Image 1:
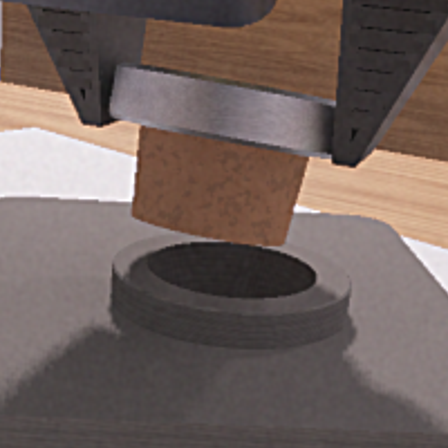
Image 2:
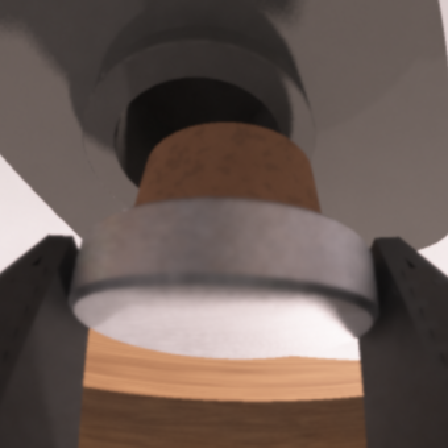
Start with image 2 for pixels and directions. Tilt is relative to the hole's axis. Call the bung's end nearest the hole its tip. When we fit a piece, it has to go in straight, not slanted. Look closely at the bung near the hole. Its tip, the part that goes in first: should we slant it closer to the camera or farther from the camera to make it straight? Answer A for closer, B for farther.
B
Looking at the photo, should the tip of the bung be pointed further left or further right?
It should be pointed further left.
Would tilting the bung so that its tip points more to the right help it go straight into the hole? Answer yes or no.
no
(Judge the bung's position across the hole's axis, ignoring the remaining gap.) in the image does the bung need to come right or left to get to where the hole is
left
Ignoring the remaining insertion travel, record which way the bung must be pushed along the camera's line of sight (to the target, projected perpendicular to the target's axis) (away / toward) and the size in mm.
Toward, 0.9 mm
